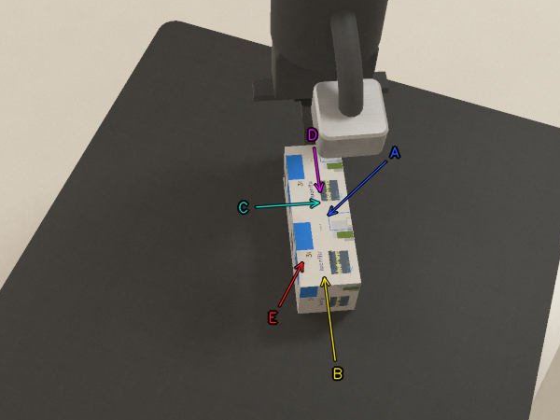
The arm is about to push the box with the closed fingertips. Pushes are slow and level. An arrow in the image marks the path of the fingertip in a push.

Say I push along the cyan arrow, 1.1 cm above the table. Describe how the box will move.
It slides, and turns clockwise by about 30° (seen from above).
